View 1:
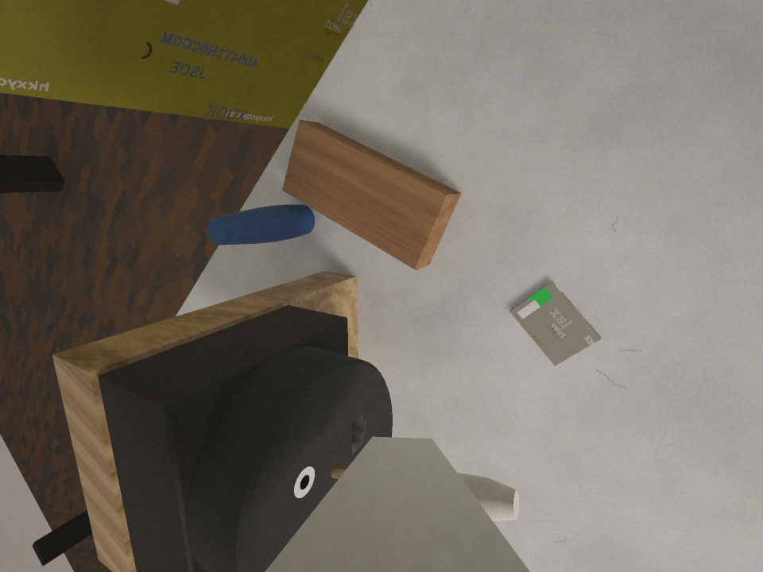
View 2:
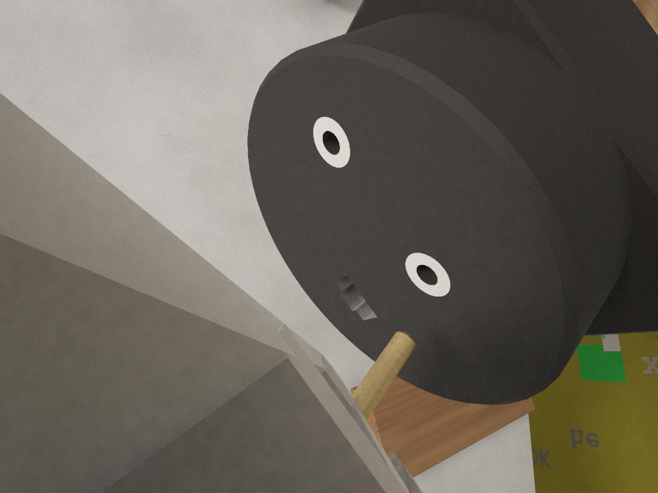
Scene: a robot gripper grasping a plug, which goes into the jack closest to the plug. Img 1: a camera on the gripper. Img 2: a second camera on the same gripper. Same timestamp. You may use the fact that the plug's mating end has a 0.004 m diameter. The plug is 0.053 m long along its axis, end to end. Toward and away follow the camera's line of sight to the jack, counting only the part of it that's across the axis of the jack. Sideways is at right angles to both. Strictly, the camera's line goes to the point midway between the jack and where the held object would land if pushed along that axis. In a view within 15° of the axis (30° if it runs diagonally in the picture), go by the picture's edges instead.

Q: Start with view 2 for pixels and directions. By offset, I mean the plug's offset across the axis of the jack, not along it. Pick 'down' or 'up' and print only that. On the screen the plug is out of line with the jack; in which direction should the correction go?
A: up
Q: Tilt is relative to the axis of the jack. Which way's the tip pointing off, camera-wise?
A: Toward the camera.
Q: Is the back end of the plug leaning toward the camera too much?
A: No
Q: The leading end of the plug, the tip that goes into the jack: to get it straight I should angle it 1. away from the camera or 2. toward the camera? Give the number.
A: 1
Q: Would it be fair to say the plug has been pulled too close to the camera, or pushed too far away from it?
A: pushed
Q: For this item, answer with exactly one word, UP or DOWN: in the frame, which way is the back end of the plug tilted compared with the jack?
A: DOWN
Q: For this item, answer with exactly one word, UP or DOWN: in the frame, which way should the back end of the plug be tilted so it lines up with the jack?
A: UP
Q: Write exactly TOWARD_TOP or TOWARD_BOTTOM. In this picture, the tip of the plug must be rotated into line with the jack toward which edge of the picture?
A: TOWARD_BOTTOM
